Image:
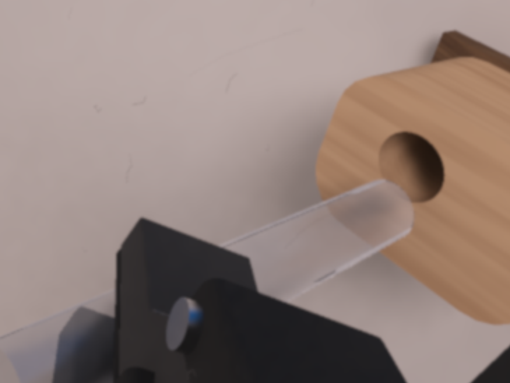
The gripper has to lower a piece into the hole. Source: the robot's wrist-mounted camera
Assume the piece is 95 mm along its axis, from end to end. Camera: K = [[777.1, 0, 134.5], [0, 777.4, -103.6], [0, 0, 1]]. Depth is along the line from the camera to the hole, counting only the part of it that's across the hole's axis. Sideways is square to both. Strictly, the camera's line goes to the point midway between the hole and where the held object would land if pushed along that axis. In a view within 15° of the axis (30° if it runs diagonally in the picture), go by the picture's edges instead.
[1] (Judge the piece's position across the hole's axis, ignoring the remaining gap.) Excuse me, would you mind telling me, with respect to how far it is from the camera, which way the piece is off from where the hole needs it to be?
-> Too far from the camera
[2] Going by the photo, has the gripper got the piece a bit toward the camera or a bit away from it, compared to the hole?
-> A bit away from the camera, 4.4 mm.
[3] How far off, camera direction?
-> 4.4 mm too far from the camera.
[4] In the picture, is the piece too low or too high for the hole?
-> It's too low in the picture.
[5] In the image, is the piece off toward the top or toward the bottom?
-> Bottom
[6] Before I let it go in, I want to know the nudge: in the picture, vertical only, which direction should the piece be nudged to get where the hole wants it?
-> Up
